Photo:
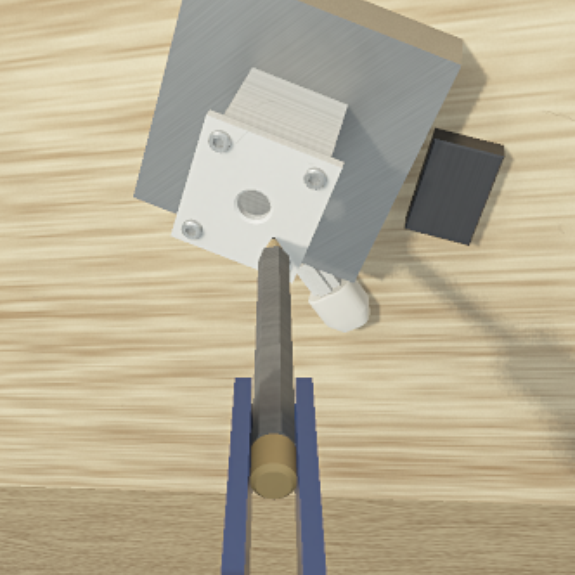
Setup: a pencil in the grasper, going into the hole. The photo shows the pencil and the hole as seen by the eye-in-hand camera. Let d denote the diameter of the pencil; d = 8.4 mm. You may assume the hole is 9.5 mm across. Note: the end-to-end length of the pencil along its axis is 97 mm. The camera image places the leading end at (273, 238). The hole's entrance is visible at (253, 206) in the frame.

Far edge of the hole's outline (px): (248, 220)
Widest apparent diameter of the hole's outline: 34 px
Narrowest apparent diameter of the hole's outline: 28 px
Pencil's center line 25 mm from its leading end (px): (273, 282)
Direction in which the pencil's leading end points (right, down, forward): [0.00, -0.47, 0.88]
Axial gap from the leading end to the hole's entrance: 1 mm
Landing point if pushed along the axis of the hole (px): (274, 235)
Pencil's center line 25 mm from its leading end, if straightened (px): (253, 290)
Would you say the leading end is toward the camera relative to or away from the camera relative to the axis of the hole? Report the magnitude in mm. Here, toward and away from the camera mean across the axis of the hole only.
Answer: Away, 6 mm
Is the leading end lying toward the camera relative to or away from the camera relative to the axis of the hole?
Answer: Away
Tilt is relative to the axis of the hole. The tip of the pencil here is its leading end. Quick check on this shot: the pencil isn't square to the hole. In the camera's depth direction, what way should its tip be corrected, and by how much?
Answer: Toward the camera, 10.7°
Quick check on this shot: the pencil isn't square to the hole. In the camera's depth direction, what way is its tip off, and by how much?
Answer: Away from the camera, 10.7°
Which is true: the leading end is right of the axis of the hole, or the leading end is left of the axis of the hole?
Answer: Right
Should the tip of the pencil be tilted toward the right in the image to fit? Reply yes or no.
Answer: yes
